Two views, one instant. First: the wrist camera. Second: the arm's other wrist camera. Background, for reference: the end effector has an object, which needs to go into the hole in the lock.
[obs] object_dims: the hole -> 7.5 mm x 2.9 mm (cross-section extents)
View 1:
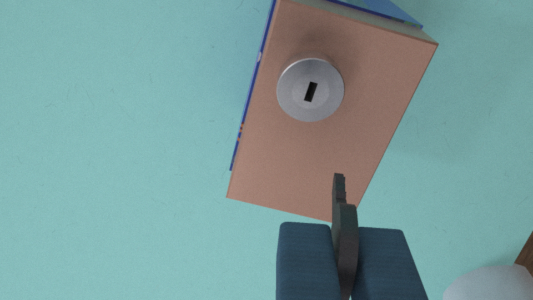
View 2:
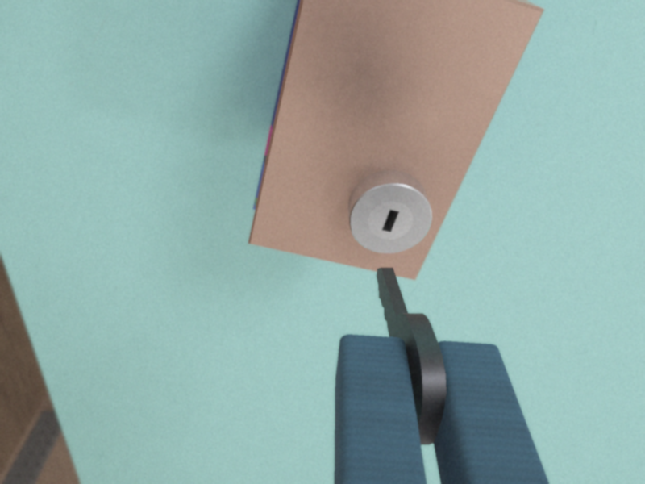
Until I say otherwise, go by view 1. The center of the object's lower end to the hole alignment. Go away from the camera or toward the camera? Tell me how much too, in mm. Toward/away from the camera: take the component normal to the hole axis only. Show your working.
View 1: tip at x=338, y=176, hole at x=310, y=91
View 2: tip at x=382, y=272, hole at x=390, y=220
Let g be the gap along the axis, d the offset away from view 1's camera, and s the offset to the right in view 1
s ≈ 3.9 mm
In view 1 it looks 24.6 mm out along the axis: 0.38 g + 0.93 d - 0.03 s = 24.6
In view 2 it looks 10.8 mm out along the axis: 0.54 g - 0.84 d = 10.8
Solving: g = 37.5 mm, d = 11.3 mm
=> Toward, 11.3 mm

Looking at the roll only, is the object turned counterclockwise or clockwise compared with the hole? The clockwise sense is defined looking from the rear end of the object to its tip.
Counterclockwise

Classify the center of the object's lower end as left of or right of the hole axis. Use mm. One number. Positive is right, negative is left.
3.9

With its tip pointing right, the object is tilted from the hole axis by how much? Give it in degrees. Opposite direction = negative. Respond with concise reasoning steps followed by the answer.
Tip at x=338, y=176
30 mm back along its center line: x=340, y=255
If it were straight, that would be at x=354, y=255
The difference has a component of 13.2 px left
At about 4.68 px/mm, that's 13.2 / 4.68 = 2.8 mm
Its rear end leans asin(2.8 / 30) = 5° that way, so its tip points right
=> 5
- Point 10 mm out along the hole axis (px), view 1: x=312, y=103
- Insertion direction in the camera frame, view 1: [0.04, -0.51, 0.86]
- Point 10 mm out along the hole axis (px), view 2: x=394, y=240
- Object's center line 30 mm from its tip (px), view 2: x=414, y=379
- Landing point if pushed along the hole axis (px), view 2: x=370, y=190
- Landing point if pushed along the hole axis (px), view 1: x=326, y=118

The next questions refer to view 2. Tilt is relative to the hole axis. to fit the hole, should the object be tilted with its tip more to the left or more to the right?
right

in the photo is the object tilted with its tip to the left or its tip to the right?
left
